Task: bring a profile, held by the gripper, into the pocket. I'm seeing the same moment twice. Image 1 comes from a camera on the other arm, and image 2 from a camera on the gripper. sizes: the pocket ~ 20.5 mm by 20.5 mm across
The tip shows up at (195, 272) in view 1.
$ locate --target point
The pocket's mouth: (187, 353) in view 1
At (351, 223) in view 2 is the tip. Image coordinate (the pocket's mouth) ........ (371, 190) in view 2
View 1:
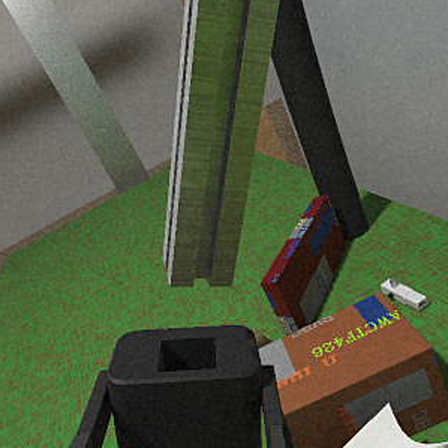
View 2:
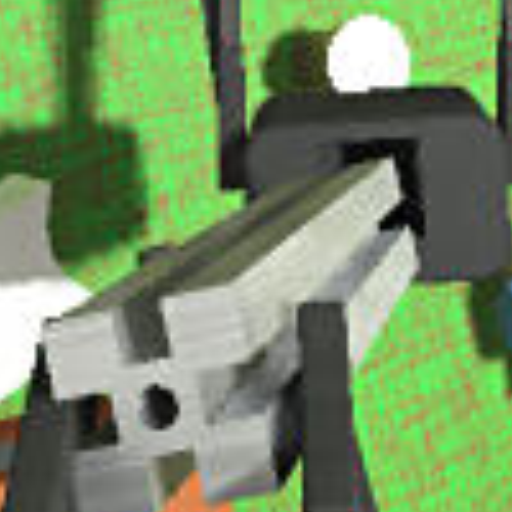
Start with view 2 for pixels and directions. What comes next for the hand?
Tilt the profile's rear end 10 degrees right and 4 degrees down in the image, pivoting on its tip. Twist it 11 degrees clockwise, as seen from its rear end. Shift the profile 4.8 mm right. Then guide it straight in.
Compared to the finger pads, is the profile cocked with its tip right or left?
right
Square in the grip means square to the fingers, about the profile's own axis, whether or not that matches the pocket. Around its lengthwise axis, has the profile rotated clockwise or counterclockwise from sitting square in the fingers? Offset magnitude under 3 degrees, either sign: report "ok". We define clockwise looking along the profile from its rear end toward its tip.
counterclockwise
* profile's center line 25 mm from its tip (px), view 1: (204, 201)
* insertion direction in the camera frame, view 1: [0.04, 0.93, 0.36]
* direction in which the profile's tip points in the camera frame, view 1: [-0.14, 0.89, 0.43]
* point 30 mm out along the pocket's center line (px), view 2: (378, 222)
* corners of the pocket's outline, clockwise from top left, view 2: (317, 142), (419, 136), (425, 237), (324, 243)
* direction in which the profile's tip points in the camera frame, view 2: [0.17, 0.07, 0.98]
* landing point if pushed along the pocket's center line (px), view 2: (347, 189)
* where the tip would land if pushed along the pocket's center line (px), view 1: (200, 353)
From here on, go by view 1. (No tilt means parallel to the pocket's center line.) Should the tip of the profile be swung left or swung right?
It should be swung right.
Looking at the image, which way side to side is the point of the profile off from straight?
Left
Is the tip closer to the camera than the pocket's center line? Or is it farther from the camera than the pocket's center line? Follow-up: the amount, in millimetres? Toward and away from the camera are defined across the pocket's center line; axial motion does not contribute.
0.7 mm closer
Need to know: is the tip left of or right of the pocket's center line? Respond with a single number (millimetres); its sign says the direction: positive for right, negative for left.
+4.8
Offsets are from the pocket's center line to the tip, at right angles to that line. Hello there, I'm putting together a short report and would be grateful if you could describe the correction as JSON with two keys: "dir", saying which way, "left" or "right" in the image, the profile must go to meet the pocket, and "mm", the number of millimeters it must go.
{"dir": "left", "mm": 4.8}
